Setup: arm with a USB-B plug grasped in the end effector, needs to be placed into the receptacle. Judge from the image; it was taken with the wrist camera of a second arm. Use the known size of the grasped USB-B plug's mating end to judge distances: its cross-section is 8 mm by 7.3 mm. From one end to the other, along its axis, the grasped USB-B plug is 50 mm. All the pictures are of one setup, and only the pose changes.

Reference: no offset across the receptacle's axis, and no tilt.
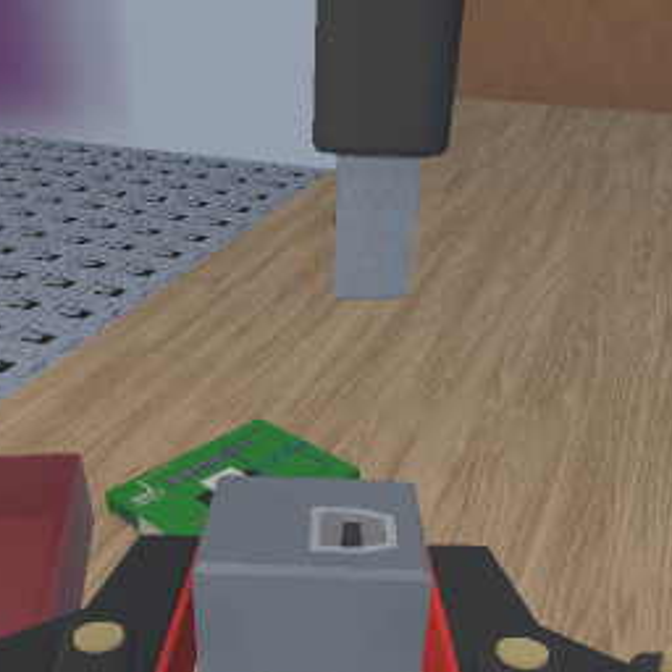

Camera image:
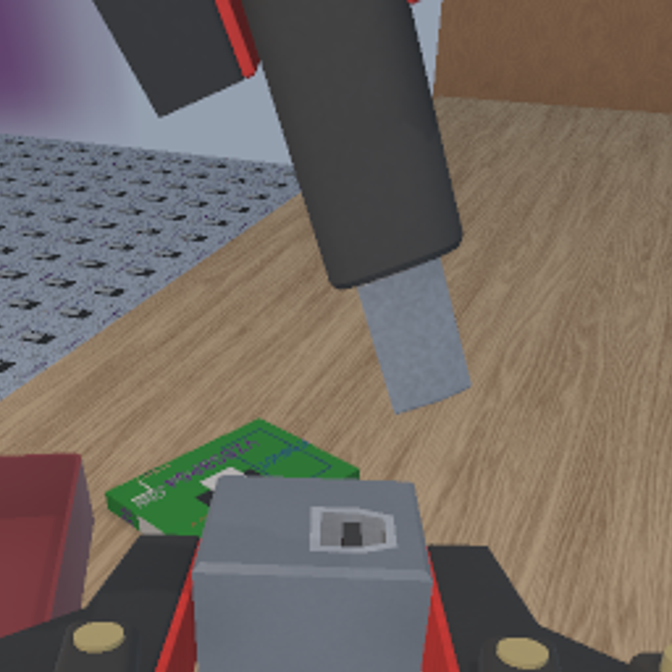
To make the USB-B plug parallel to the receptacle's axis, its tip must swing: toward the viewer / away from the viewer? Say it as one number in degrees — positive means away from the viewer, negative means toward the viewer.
2
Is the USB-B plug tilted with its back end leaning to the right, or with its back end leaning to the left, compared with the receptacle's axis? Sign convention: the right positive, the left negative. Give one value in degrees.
-21
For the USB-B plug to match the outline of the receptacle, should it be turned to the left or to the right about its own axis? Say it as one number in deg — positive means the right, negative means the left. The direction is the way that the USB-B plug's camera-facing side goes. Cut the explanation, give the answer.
3
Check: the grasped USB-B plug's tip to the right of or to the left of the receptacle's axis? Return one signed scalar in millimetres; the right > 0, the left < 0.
6.9
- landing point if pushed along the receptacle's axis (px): [410, 566]

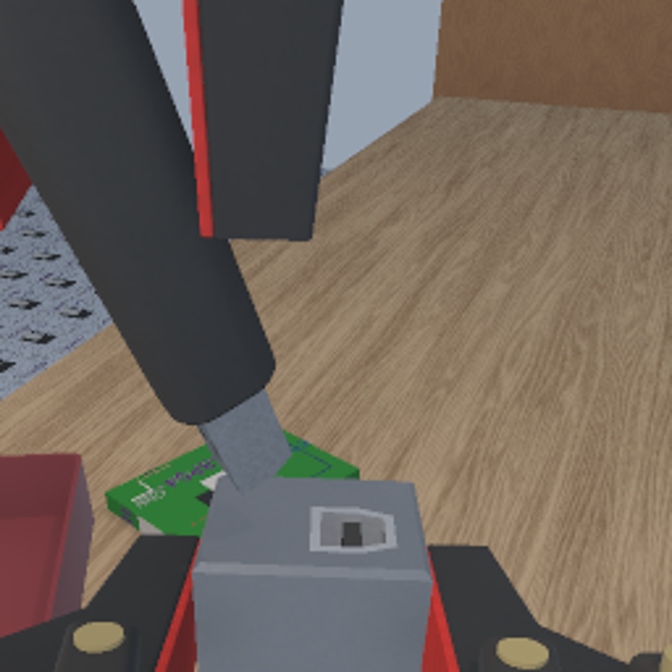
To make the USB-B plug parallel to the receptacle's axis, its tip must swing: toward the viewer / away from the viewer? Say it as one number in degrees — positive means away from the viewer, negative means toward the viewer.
-23
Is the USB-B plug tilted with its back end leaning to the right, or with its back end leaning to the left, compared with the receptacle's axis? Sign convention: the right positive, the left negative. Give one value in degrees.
-17
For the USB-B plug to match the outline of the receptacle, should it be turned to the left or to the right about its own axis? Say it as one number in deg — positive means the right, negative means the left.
-28
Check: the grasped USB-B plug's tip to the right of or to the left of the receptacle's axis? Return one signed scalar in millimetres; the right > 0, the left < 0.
-11.6
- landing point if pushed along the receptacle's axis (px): [255, 521]

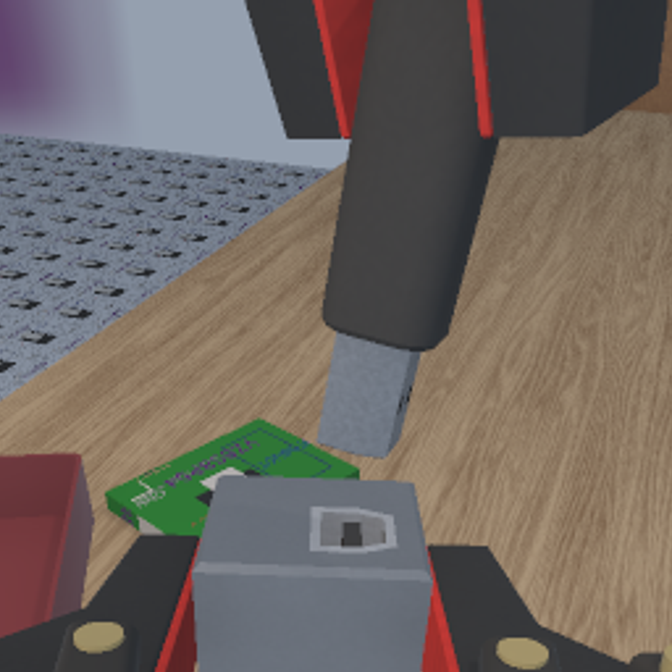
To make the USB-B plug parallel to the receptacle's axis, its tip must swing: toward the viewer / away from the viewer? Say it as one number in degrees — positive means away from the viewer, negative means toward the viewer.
-1
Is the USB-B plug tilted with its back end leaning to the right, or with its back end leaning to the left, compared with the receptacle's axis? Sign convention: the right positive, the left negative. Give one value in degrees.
8
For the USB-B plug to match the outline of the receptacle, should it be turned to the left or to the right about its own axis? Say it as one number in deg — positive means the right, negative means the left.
19
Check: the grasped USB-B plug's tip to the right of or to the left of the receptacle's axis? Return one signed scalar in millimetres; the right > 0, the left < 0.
0.1
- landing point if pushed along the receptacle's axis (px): [353, 537]

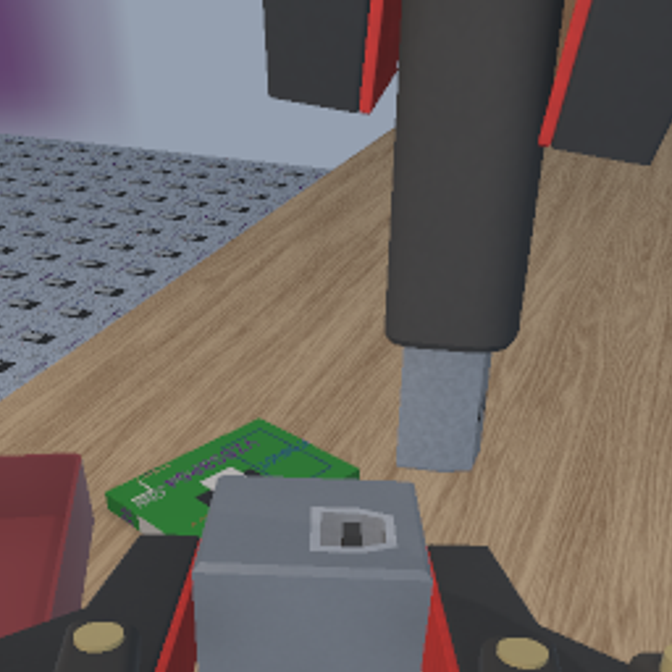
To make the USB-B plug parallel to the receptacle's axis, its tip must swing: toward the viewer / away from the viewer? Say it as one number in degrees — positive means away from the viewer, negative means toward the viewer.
3
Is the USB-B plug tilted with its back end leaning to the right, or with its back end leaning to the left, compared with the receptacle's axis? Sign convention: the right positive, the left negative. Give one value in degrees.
-2
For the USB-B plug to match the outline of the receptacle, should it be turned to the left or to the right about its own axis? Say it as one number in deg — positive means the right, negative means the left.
18
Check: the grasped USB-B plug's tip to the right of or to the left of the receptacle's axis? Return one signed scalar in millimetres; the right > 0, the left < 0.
8.6
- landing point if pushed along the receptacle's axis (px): [426, 559]

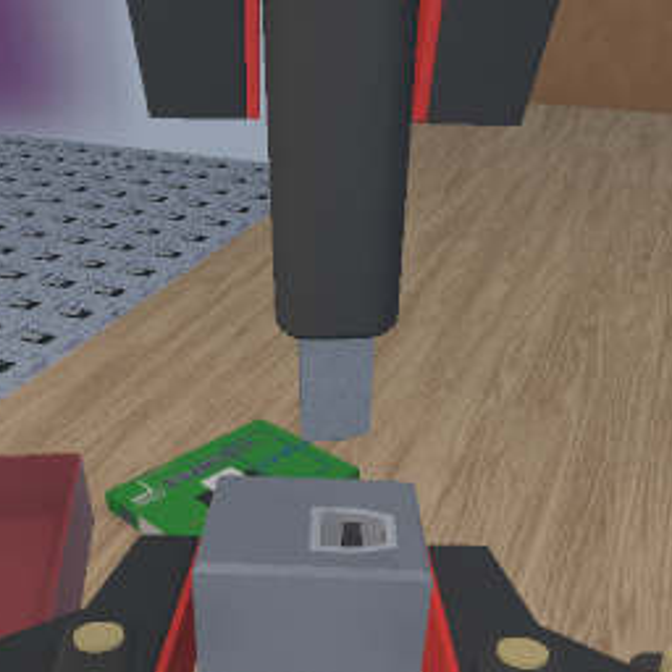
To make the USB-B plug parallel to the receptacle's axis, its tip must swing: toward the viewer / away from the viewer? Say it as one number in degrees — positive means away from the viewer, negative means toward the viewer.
-10
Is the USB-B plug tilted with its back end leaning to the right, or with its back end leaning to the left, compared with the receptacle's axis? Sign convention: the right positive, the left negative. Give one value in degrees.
-2
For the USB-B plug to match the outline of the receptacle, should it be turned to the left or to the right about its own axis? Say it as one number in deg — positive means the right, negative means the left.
-4
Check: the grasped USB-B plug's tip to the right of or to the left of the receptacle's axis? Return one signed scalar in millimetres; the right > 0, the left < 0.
-2.8
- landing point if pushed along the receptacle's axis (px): [329, 524]

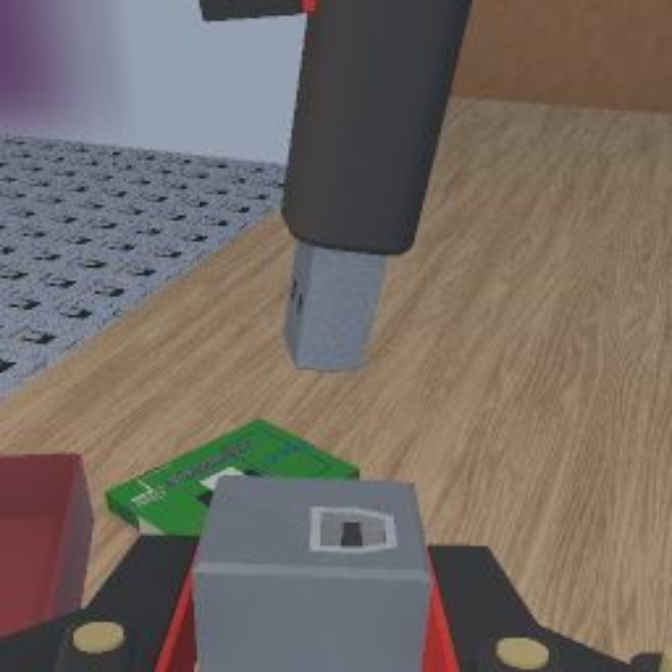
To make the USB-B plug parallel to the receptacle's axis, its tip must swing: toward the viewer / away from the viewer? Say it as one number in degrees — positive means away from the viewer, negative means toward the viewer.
-6
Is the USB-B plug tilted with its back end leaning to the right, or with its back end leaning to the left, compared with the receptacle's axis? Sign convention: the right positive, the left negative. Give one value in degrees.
8
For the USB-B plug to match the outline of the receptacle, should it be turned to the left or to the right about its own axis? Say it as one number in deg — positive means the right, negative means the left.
-12
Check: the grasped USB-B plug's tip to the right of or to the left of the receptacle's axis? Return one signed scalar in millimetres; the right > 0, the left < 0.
-4.3
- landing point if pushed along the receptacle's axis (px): [316, 528]

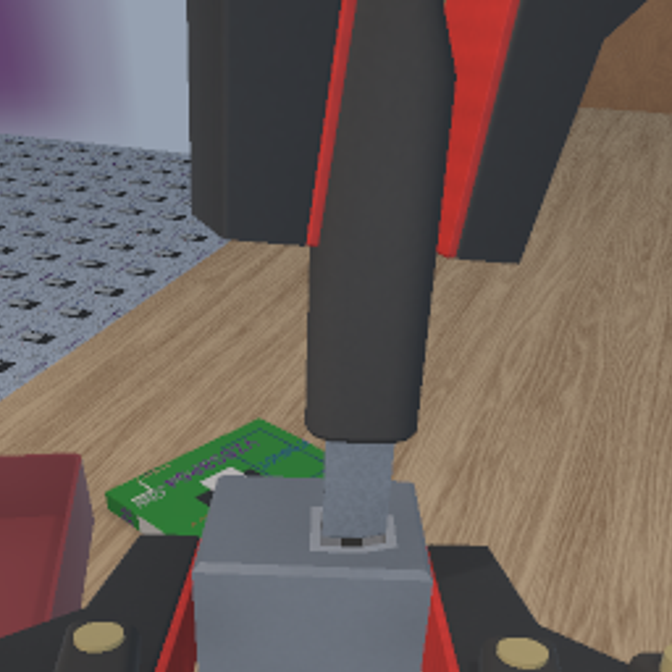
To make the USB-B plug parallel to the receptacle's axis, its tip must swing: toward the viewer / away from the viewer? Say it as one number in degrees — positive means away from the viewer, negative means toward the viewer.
0
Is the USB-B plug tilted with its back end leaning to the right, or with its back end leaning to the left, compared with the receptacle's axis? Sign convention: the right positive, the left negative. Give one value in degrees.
0
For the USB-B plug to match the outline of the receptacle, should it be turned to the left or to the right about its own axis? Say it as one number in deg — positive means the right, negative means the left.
0
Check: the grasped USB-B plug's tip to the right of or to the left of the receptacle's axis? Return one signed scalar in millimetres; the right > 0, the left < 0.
0.0
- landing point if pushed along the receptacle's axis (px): [352, 529]
